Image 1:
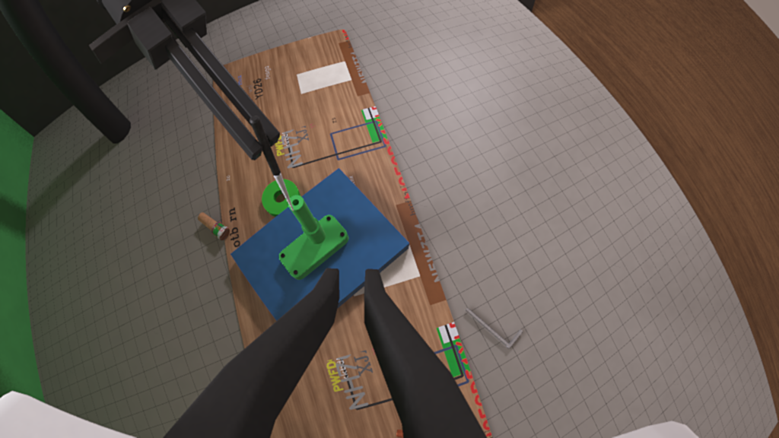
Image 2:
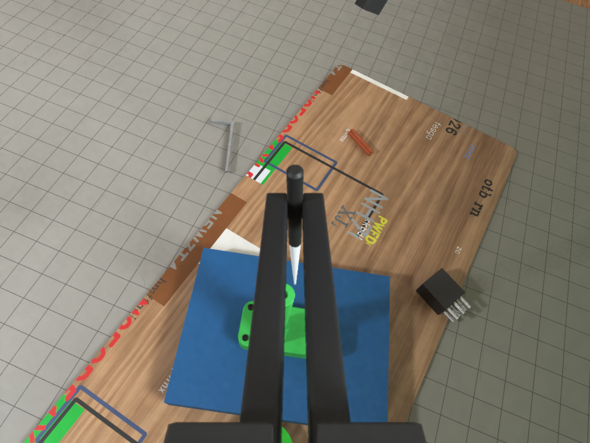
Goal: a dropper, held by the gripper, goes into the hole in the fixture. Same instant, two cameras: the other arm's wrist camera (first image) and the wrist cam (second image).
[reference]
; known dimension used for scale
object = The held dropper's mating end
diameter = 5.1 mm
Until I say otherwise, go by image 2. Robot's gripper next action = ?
Swing the dropper's tail end 5 degrees to the right, pivoting on its tip. Move the dropper 5.1 mm to the left and 6.4 mm nearer to the camera. Then guide it straight in.
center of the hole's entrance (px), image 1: [295, 202]
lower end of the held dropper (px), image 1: [293, 210]
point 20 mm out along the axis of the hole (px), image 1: [289, 191]
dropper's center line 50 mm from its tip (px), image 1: [278, 176]
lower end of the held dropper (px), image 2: [294, 283]
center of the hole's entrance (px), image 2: [282, 294]
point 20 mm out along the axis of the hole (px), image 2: [285, 281]
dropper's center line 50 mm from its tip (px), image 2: [294, 246]
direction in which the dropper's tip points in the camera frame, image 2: [0.00, 0.46, 0.89]
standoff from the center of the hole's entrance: 3.1 mm
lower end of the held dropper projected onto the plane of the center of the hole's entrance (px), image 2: [294, 285]
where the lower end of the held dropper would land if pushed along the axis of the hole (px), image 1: [294, 211]
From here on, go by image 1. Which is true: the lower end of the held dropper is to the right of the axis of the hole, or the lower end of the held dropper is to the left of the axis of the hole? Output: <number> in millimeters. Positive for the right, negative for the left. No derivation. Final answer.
-0.4
